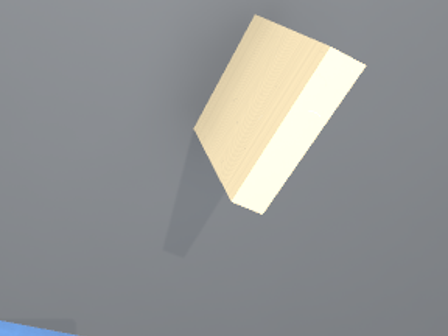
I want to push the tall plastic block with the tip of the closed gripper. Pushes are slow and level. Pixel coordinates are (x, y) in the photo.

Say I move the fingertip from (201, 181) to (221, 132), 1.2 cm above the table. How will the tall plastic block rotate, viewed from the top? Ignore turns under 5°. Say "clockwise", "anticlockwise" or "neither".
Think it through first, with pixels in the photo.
In the photo, it goes mostly up.
The center of mass is at (258, 104). Projected to the push's height, it's at (240, 86).
The push's line passes through the center of mass.
Pushing up, through the center of mass, slides it with almost no turn.
Answer: neither
